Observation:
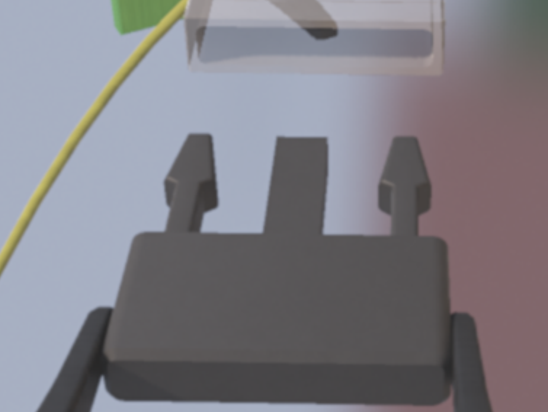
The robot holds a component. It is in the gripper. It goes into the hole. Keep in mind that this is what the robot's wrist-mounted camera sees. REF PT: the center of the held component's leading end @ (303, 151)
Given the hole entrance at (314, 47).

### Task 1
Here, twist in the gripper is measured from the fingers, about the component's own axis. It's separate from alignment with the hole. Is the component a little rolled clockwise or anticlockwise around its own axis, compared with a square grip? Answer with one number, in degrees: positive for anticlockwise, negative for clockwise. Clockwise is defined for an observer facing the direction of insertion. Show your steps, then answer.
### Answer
Across its leading end, its midline runs from (188, 149) to (417, 152)
Square in the fingers, that would run from (188, 149) to (417, 152)
So it's rolled about 0°
Answer: 0
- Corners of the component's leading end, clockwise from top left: (186, 132), (418, 136), (417, 168), (190, 165)
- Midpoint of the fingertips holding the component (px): (283, 321)
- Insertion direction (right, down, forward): [0.01, -0.56, 0.83]
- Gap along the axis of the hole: 27.6 mm
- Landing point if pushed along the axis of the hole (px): (314, 47)
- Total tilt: 0°
